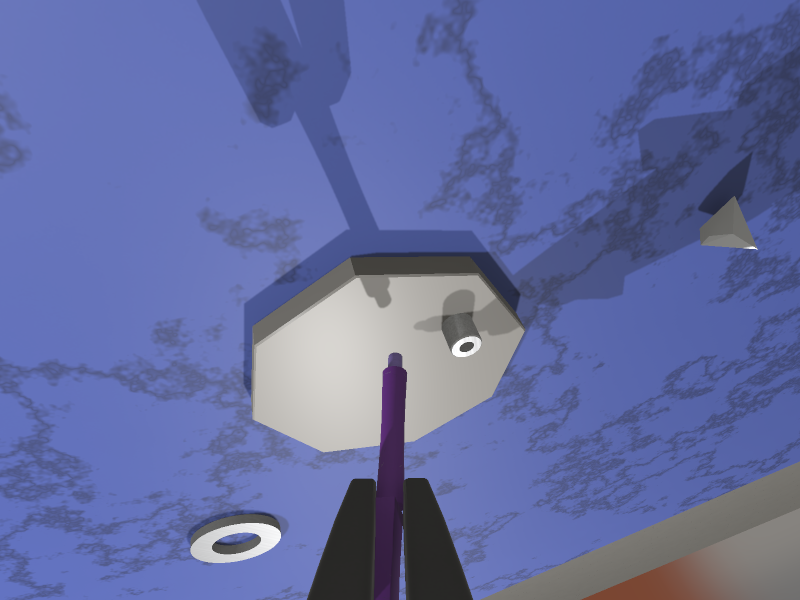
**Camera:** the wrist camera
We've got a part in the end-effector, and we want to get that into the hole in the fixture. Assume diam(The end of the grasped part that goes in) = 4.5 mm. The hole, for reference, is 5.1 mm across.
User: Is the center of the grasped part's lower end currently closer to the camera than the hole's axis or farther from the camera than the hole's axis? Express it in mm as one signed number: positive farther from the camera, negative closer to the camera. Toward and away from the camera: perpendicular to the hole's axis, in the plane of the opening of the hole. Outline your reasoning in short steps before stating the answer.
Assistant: Tip at [395, 356], hole at [466, 347]
Gap along the axis ≈ 1.3 mm
Pushed straight in, it lands at [394, 353]
Its miss has a component of 19.4 px closer to the camera
Scale that way ≈ 1.88 px/mm
Offset = 19.4 / 1.88 = 10.3 mm
Answer: -10.3
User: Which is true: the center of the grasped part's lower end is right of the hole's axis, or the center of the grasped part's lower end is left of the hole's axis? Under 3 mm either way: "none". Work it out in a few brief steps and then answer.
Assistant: Tip at [395, 356], hole at [466, 347]
Gap along the axis ≈ 1.3 mm
Pushed straight in, it lands at [394, 353]
Its miss has a component of 69.9 px left
Scale that way ≈ 3.13 px/mm
Offset = 69.9 / 3.13 = 22.3 mm
Answer: left
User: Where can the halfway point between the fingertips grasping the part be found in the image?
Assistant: [389, 500]
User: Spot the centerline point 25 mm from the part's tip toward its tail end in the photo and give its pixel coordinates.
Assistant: [392, 427]
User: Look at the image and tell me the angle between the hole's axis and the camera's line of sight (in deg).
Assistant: 54
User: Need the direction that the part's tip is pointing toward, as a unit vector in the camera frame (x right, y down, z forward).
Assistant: [0.02, -0.72, 0.70]
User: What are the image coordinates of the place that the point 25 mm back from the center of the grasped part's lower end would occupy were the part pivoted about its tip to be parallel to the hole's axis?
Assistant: [417, 424]
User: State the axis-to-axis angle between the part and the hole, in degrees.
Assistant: 16
